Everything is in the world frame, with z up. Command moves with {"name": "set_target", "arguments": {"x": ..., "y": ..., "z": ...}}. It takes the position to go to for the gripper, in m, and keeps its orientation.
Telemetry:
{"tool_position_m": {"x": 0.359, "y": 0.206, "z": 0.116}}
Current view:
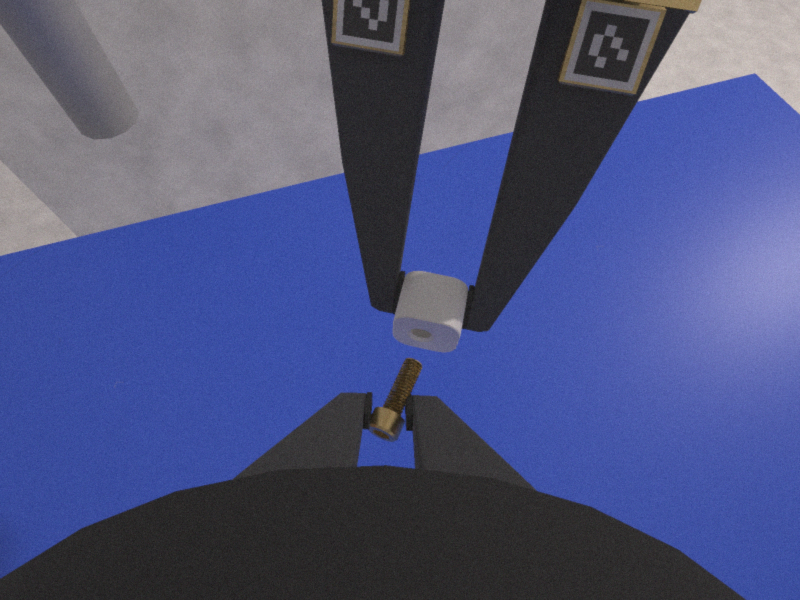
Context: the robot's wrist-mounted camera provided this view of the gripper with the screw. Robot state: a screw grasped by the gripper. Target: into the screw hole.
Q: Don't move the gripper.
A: {"name": "set_target", "arguments": {"x": 0.359, "y": 0.206, "z": 0.116}}
